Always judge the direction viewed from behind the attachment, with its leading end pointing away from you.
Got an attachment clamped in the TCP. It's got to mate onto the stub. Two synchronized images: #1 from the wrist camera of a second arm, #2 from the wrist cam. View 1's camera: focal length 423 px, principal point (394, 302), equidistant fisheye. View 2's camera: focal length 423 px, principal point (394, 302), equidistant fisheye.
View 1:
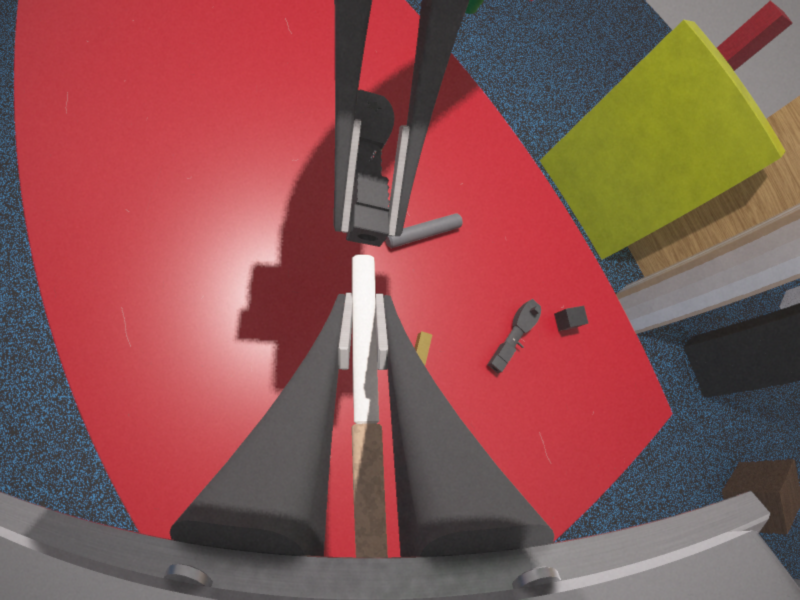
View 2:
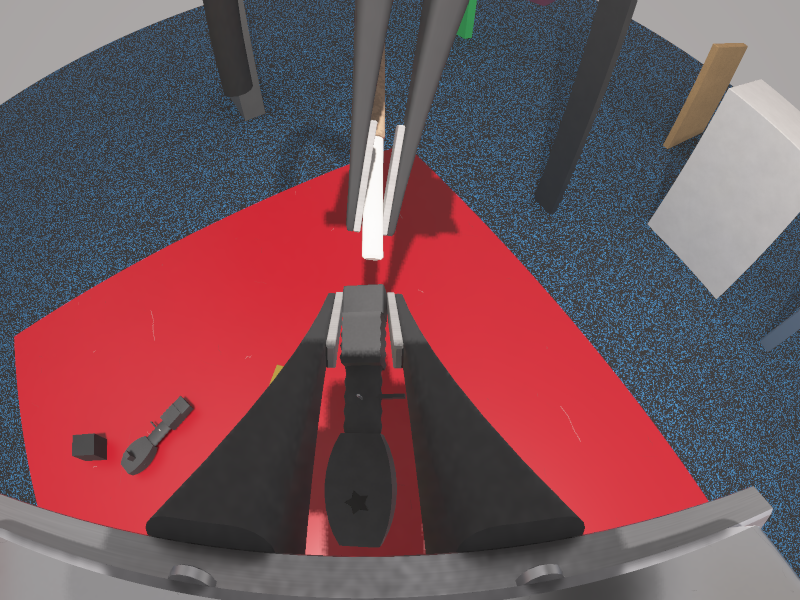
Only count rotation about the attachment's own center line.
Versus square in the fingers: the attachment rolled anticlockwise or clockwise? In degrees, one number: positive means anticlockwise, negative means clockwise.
+11
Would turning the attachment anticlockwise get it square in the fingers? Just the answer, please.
no
